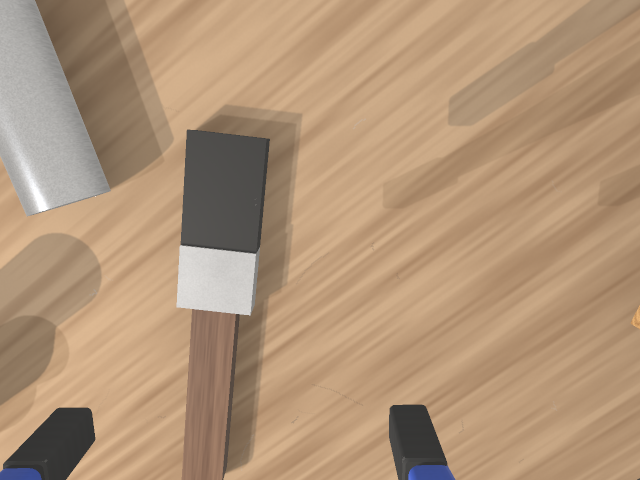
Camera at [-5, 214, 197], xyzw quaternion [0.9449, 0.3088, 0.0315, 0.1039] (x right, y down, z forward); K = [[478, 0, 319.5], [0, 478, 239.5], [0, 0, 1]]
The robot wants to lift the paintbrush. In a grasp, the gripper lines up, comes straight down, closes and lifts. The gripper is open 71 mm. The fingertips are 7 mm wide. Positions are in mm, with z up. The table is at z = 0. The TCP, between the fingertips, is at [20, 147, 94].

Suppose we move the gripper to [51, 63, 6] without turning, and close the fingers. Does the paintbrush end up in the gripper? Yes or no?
Yes
